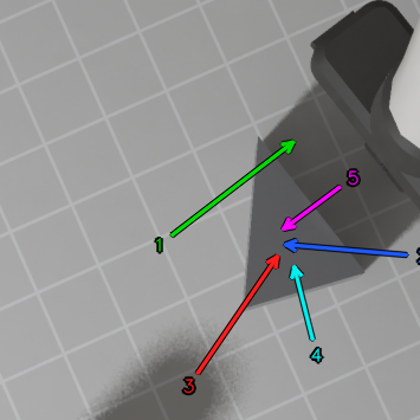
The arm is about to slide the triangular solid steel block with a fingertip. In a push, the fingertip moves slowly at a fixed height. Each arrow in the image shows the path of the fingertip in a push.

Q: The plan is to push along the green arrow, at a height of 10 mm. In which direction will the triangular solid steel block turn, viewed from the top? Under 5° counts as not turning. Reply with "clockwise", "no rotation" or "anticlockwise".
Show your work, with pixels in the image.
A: The push goes from (172, 234) to (292, 142).
In the image, it goes mostly right.
The center of mass is at (286, 242).
The push's line passes above the center of mass.
Pushing right, above the center of mass, turns it clockwise.
Answer: clockwise
